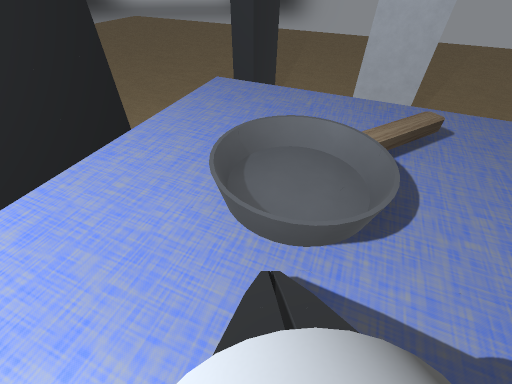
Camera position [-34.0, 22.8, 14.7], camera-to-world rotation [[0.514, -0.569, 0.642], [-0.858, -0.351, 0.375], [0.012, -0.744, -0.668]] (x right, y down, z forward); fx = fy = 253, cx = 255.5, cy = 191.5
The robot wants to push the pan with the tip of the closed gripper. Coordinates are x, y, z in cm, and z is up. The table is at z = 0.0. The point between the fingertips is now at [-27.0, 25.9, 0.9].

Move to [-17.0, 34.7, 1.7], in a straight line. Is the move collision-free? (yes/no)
no

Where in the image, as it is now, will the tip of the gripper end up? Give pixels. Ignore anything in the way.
[239, 148]

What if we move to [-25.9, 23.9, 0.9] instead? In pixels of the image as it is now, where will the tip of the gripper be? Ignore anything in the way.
[308, 280]

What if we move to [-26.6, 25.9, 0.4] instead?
[272, 279]
